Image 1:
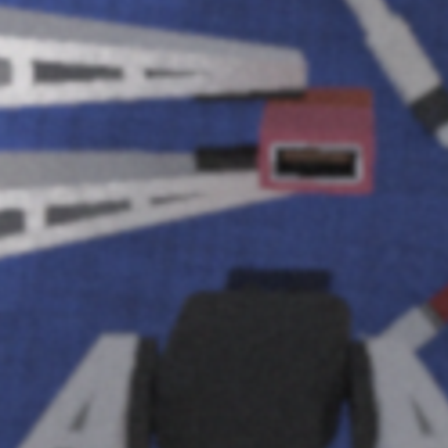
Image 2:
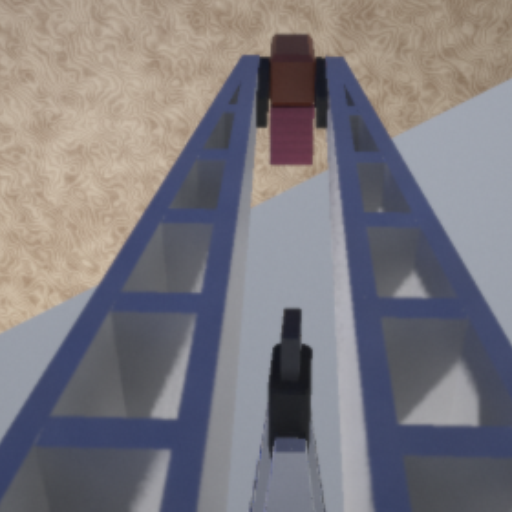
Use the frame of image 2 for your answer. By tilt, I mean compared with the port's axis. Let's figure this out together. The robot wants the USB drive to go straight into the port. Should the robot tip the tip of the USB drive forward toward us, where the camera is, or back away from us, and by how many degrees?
Forward toward us, 5 degrees.
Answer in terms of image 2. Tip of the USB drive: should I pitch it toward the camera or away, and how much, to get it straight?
Toward, 5°
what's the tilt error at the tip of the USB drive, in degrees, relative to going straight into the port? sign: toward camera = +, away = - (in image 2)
-5°
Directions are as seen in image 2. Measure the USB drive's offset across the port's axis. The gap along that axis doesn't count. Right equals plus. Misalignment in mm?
0.7 mm
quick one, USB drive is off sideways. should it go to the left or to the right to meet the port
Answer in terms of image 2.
to the left
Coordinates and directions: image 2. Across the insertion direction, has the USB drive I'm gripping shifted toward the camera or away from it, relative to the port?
It has shifted toward the camera.
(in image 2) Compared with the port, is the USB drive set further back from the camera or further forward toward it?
Further forward
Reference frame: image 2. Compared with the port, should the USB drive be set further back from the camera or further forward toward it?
Further back
